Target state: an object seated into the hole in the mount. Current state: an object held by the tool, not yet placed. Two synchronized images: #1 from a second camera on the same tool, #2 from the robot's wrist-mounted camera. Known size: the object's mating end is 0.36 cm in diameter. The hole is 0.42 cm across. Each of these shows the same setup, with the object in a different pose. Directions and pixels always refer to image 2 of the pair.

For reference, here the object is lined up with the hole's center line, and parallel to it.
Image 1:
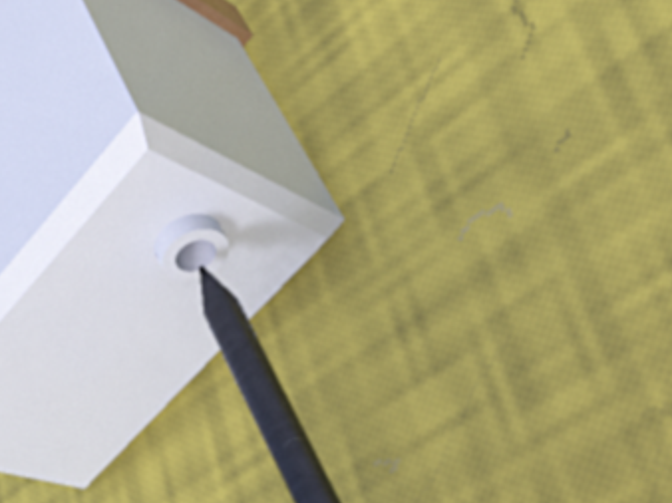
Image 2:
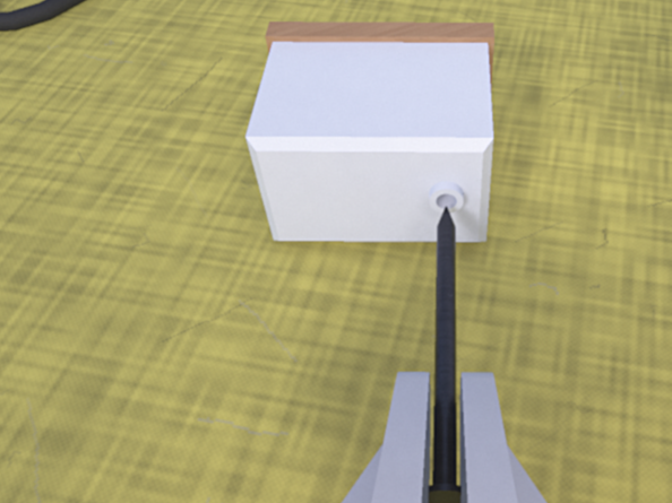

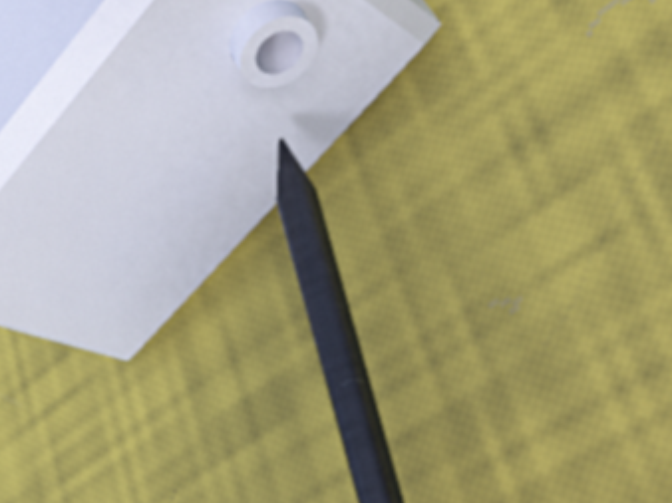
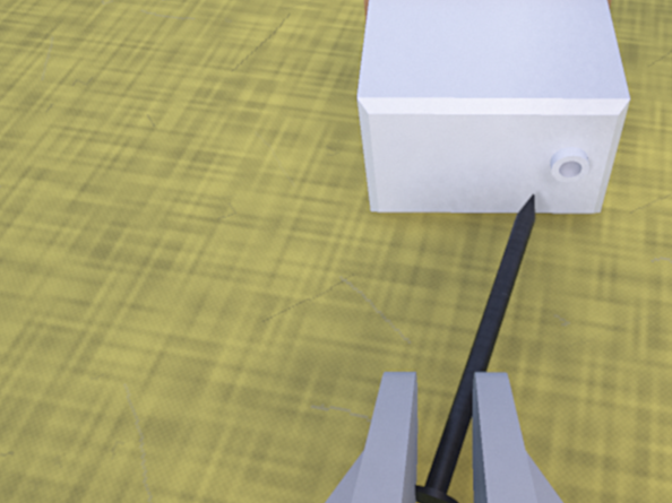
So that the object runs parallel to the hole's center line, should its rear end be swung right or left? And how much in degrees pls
19° right
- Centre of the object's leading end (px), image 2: (533, 194)
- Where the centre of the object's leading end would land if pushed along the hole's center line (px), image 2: (533, 191)
